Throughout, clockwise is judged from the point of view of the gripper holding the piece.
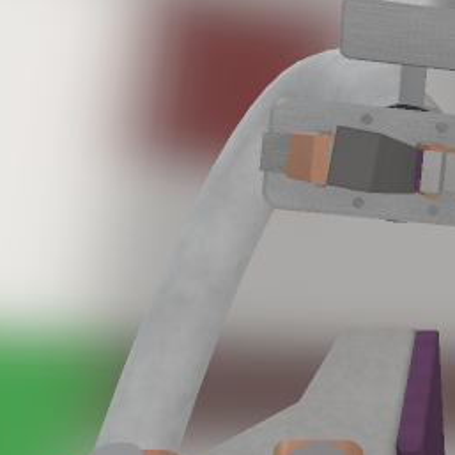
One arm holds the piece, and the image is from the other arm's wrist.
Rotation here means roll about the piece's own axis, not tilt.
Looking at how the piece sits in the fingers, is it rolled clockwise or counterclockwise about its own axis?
counterclockwise
